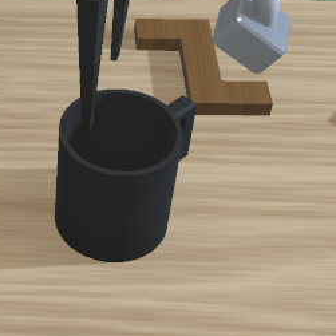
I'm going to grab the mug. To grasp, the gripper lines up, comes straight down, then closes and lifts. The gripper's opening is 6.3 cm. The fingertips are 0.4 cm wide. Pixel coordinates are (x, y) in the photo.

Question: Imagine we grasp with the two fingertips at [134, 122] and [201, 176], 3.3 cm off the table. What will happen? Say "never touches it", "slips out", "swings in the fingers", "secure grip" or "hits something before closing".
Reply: secure grip
